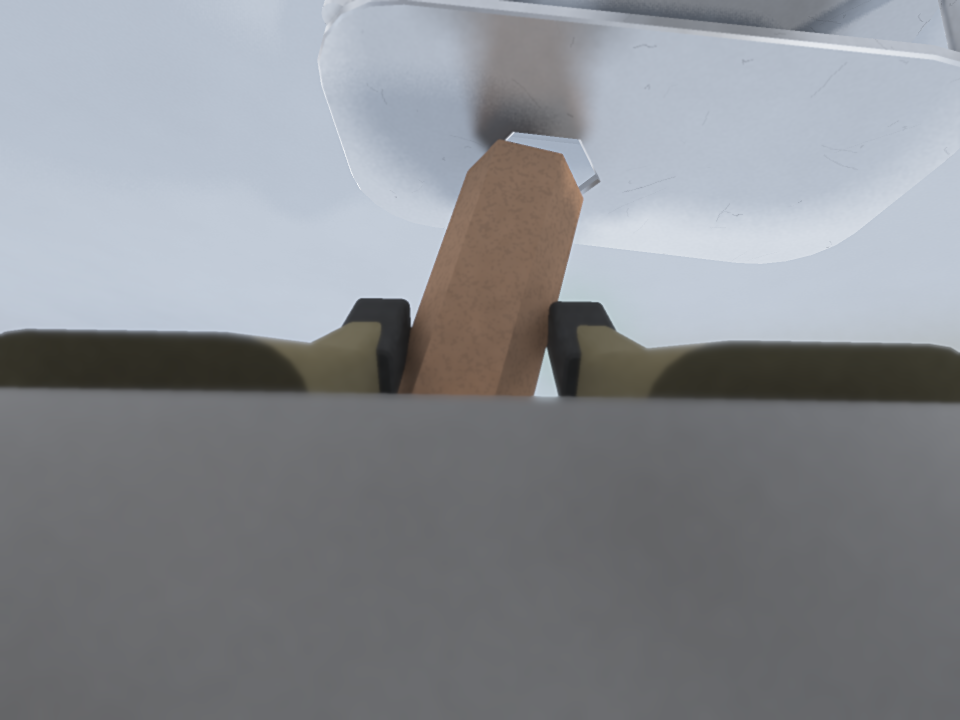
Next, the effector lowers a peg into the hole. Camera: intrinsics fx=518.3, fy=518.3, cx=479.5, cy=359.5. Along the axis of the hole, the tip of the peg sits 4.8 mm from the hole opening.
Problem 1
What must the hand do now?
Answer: Tilt the peg's tail end 8° right, pivoting on its tip. Shift the peg 2 mm right and 4 mm away from the camera. Then push it straight in.
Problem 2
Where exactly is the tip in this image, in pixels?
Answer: (526,180)
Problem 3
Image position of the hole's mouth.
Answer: (539,174)
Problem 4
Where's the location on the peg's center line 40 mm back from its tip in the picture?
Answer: (468,369)
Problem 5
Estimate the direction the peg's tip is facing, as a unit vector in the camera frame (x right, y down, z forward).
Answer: [0.27, -0.90, 0.34]
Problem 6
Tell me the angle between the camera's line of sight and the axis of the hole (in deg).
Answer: 51°
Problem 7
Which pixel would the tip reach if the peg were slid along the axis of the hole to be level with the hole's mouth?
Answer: (528,159)
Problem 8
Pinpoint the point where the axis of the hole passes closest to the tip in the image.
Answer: (537,194)
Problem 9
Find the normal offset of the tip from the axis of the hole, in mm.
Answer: 5 mm
